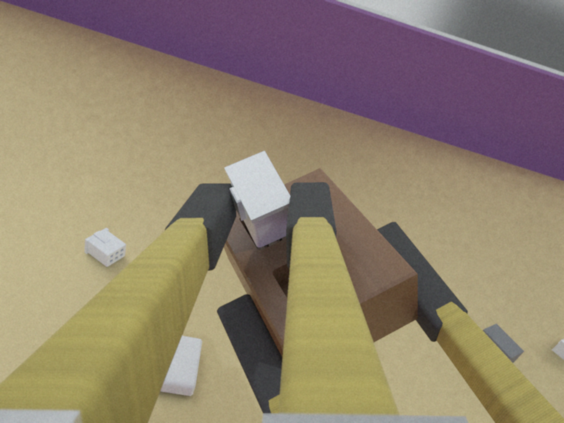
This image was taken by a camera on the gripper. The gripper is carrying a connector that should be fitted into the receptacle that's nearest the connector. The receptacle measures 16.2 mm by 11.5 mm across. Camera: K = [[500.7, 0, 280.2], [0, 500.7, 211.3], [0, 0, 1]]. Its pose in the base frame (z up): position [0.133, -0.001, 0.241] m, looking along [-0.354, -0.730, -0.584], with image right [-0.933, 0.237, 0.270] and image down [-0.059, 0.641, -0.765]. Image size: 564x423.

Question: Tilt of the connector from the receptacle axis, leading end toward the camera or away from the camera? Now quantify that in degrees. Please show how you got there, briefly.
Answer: Leading end at (264,218)
10 mm back along its center line: (261,201)
If it were straight, that would be at (256,193)
The difference has a component of 7.8 px toward the camera
At about 2.42 px/mm, that's 7.8 / 2.42 = 3.2 mm
Its rear end leans asin(3.2 / 10) = 19° that way, so its leading end points away from the camera
So: away, 19°

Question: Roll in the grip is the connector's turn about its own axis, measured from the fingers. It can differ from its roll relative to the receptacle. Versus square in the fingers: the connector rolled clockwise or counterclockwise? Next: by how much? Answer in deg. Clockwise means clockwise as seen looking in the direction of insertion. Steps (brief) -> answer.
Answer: Across its leading end, its midline runs from (246,226) to (281,211)
Square in the fingers, that would run from (245,219) to (283,218)
So it's rolled about 27° counterclockwise
So: counterclockwise, 27°

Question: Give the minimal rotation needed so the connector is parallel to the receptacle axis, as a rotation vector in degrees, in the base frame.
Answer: [17, 3, -9]

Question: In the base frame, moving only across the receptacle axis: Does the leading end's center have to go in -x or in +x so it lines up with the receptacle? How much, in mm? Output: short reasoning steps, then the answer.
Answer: Move right ≈ 0.0 mm, along [-0.89, 0.01, 0.46]
Move away from the camera ≈ 0.0 mm, along [-0.01, -1.00, 0.01]
x: 0.0 × -0.89 + 0.0 × -0.01 = 0.0 mm
So: 0.0 mm

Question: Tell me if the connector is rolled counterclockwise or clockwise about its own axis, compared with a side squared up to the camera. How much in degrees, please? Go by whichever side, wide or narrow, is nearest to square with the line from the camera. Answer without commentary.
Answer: counterclockwise, 16°

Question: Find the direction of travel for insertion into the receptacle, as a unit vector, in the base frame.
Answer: [-0.46, 0.00, -0.89]

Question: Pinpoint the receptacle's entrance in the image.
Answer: (265,225)

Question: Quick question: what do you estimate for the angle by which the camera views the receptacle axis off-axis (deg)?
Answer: 46°

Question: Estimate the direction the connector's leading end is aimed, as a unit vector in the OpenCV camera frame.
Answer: [0.05, 0.48, 0.88]

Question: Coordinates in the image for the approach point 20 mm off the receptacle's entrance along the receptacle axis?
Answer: (249,172)

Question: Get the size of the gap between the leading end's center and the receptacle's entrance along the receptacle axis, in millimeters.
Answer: 2.6 mm

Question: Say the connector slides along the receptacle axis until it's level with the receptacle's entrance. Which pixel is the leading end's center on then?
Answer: (266,225)
